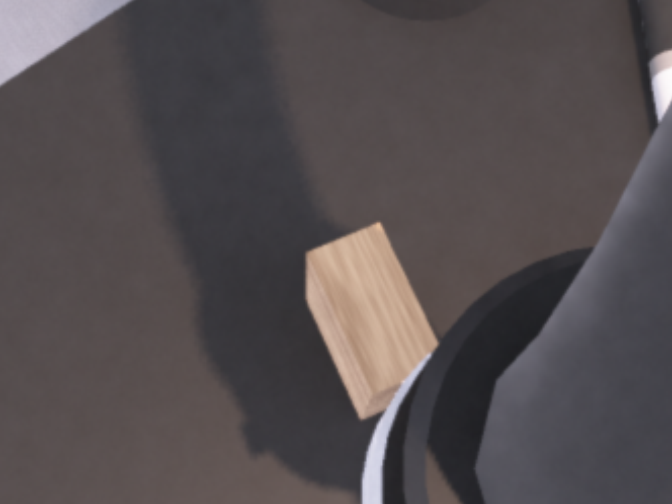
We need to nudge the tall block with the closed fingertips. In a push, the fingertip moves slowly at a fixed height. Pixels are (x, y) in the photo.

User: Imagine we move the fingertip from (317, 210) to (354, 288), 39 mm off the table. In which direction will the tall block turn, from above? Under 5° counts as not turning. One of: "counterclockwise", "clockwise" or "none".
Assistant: none
